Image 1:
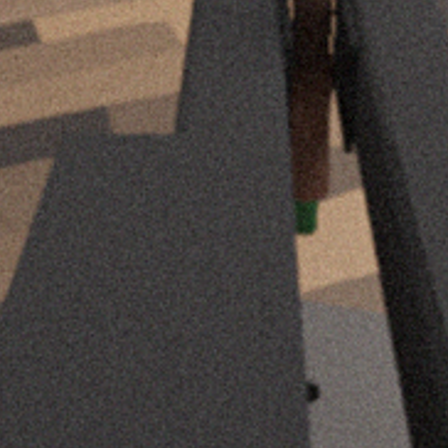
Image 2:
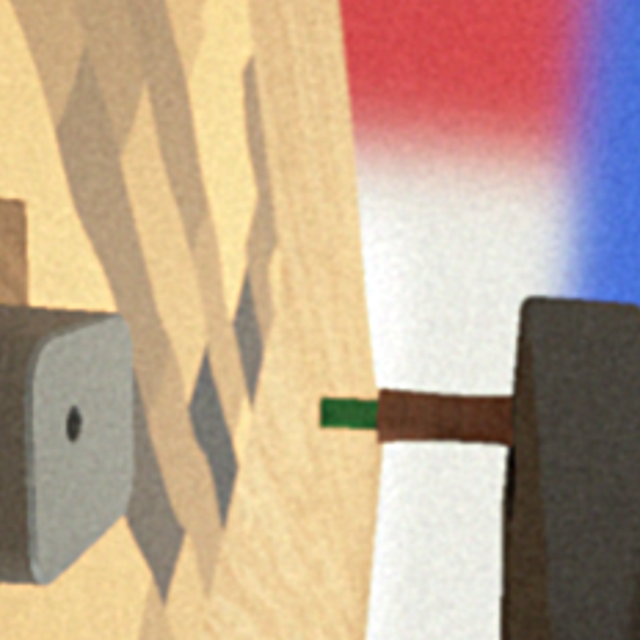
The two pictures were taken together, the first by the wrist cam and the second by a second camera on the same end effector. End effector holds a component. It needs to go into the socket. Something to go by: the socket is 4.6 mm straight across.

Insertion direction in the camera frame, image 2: [-1.00, -0.06, -0.06]
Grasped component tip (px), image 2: [319, 412]
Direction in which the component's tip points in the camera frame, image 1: [-0.01, 0.93, 0.36]
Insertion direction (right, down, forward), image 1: [0.00, 0.91, 0.41]

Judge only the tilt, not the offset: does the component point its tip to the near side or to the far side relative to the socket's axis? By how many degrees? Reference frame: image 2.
2.8 degrees to the near side

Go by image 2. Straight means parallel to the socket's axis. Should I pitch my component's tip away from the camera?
Yes.
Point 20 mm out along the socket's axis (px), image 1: [310, 300]
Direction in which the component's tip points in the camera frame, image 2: [-0.99, -0.05, -0.11]
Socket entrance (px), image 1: [306, 391]
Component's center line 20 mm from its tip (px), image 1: [308, 118]
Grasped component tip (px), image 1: [304, 228]
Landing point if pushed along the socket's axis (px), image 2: [89, 397]
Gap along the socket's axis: 30 mm
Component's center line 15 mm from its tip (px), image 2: [432, 417]

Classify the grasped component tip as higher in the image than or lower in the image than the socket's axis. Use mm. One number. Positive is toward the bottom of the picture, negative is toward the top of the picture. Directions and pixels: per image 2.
-3
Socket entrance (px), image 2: [74, 423]
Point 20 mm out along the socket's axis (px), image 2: [234, 433]
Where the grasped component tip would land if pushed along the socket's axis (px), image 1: [299, 366]

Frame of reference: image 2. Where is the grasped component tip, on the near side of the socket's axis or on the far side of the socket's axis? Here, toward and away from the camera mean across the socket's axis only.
Far side

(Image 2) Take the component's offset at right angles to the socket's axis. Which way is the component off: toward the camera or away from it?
Away from the camera, 4 mm.
